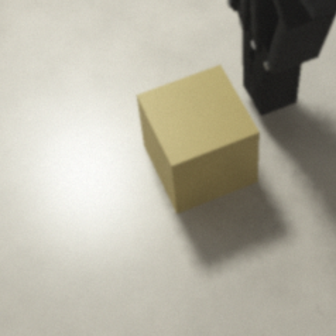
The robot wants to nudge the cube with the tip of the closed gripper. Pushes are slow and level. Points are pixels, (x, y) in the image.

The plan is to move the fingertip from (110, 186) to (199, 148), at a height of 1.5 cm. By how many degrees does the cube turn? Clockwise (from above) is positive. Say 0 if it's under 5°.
0
